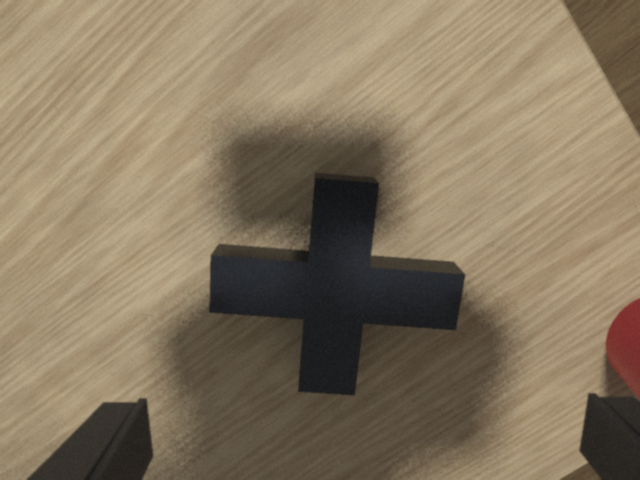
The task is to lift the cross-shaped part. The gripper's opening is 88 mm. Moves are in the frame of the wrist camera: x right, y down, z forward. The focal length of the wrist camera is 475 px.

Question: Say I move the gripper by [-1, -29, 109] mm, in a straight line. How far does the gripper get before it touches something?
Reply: All the way
